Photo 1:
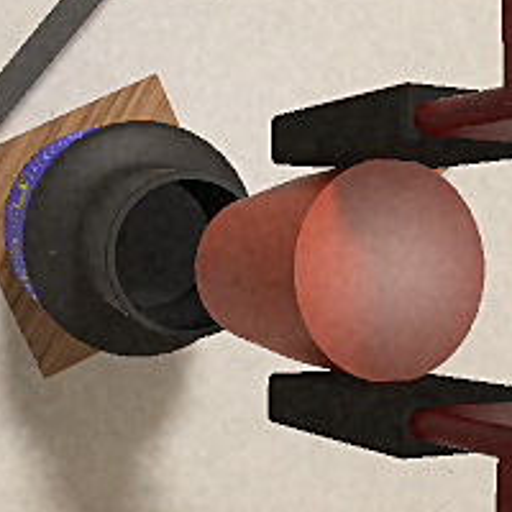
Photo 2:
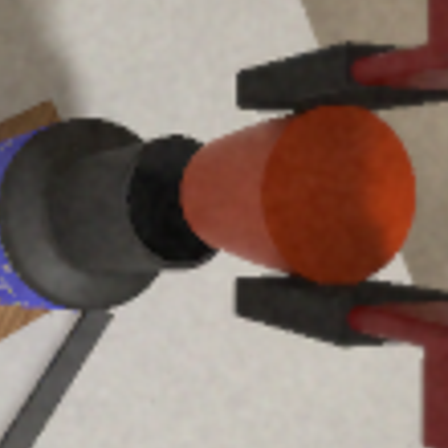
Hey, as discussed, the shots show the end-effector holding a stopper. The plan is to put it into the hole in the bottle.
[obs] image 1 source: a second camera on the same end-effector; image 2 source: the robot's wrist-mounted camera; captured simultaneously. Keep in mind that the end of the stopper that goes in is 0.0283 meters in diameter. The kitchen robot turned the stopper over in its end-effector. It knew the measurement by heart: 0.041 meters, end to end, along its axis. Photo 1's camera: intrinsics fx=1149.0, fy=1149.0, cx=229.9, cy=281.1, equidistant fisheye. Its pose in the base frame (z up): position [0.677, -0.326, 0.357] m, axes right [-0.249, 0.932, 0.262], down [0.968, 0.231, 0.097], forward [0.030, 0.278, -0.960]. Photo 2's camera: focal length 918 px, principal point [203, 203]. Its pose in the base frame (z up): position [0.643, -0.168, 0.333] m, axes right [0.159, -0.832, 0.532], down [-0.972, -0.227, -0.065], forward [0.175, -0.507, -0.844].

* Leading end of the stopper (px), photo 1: [262, 268]
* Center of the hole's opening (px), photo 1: [189, 255]
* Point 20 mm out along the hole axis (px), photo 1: [216, 263]
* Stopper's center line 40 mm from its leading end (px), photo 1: [390, 270]
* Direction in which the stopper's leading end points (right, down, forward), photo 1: [-0.40, -0.02, 0.92]
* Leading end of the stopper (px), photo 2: [234, 193]
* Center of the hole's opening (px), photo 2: [181, 202]
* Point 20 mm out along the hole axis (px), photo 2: [227, 196]
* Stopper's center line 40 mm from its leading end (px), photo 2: [339, 194]
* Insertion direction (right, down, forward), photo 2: [-0.53, 0.06, 0.84]
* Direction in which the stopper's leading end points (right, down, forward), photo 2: [-0.40, -0.02, 0.92]
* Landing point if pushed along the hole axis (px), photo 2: [162, 202]
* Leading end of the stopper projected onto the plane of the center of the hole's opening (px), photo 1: [216, 254]
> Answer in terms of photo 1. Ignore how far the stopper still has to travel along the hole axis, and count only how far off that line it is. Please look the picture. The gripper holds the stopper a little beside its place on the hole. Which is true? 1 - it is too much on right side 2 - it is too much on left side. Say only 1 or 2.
1
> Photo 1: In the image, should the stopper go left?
Yes
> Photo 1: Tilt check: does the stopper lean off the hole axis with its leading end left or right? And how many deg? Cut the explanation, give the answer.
Left, 8.6 degrees
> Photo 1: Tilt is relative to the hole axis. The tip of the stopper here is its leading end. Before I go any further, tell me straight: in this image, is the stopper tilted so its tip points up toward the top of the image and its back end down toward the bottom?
No
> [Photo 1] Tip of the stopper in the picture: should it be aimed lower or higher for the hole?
higher
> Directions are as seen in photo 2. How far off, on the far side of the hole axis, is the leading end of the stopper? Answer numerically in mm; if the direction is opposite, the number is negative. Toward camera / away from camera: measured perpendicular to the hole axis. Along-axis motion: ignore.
-5.2
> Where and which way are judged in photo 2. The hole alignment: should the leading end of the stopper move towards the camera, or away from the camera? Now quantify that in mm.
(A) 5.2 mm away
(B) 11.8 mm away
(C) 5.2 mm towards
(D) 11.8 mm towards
A
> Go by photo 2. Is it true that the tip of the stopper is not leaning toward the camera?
Yes
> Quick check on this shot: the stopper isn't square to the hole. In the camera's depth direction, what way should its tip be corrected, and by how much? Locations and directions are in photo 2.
Toward the camera, 8.9°
